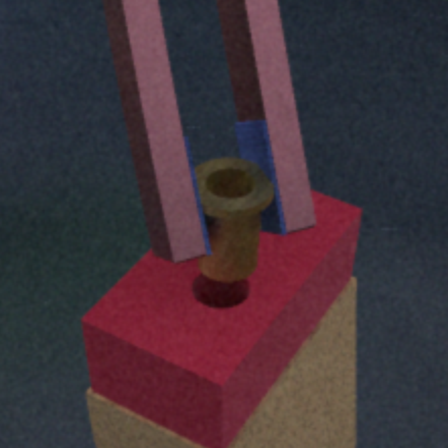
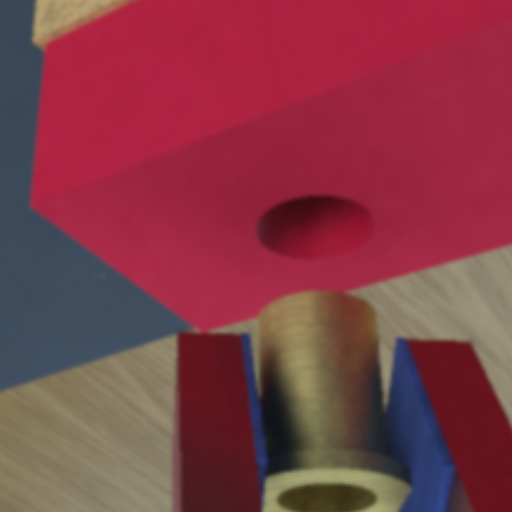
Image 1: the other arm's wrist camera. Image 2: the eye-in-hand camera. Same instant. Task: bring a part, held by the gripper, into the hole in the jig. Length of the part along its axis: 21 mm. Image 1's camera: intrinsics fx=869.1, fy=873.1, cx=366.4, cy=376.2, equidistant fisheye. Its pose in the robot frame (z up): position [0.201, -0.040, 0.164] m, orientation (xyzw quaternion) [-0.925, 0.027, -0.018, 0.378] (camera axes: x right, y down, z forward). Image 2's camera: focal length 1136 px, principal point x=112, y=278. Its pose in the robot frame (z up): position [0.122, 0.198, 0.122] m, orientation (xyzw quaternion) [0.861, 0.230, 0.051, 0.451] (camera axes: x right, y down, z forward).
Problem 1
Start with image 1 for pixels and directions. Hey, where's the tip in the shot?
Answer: x=227, y=261

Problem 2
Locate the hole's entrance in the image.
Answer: x=221, y=287

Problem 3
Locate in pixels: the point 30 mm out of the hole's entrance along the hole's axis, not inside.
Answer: x=224, y=180

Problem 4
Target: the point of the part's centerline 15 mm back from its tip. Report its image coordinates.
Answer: x=229, y=206

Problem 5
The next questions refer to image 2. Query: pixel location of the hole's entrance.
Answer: x=315, y=228

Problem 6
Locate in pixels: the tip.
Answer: x=316, y=320

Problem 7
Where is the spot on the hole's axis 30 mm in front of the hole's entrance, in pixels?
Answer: x=329, y=477

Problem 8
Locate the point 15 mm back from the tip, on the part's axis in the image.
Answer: x=323, y=445

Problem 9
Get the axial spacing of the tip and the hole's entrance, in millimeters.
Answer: 10.4

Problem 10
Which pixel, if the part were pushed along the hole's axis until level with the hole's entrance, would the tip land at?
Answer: x=312, y=241

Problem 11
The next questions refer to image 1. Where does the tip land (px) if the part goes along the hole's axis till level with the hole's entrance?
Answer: x=226, y=295

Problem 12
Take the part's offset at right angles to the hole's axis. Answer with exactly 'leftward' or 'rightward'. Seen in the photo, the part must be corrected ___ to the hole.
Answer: leftward

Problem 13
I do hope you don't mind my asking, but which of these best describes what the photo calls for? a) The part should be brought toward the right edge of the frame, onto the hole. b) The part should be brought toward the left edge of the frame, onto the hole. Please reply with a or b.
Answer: b

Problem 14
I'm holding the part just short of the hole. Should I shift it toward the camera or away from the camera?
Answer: I should shift it away from the camera.

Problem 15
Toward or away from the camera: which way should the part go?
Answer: Away from the camera
